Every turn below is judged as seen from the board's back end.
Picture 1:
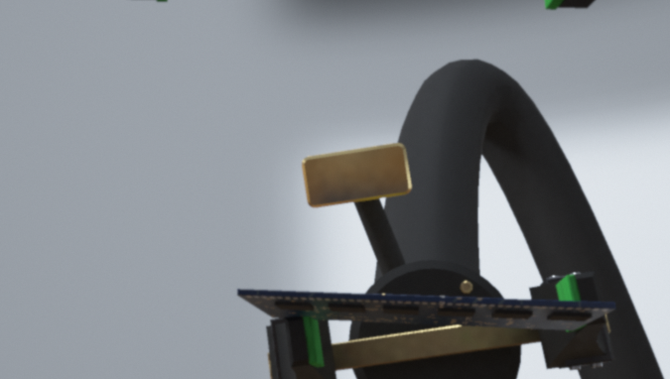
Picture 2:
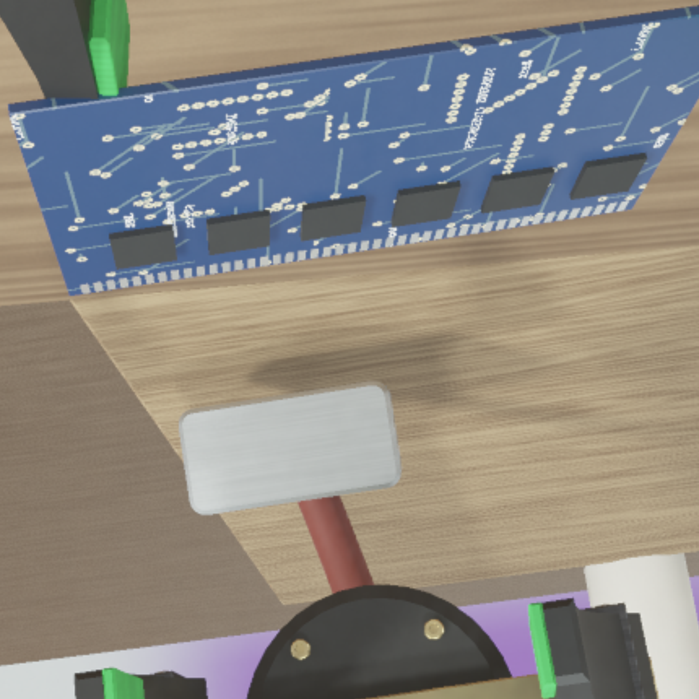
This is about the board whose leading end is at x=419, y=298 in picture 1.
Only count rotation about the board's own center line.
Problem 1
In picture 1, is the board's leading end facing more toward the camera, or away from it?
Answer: toward

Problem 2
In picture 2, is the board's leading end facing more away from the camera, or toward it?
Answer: away

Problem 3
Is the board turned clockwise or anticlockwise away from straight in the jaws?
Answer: anticlockwise
